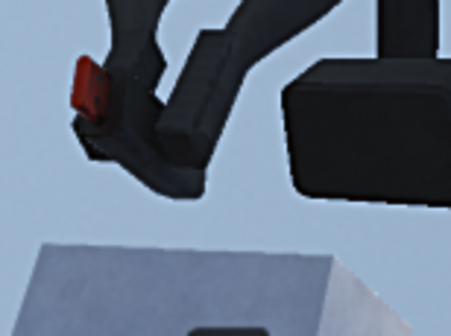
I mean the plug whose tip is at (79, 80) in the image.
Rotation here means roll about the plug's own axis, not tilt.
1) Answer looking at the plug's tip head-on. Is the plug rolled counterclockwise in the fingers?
yes
